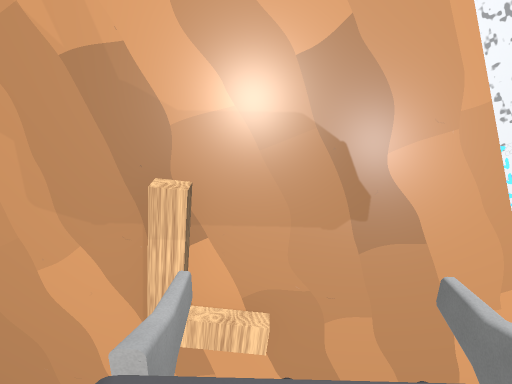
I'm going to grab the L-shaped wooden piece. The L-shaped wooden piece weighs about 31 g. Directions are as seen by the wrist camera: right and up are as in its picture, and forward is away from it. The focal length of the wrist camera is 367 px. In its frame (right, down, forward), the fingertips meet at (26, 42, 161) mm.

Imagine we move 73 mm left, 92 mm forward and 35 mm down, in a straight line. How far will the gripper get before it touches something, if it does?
About 109 mm

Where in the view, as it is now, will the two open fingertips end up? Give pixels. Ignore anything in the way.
(110, 301) and (266, 305)

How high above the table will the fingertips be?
-8 mm
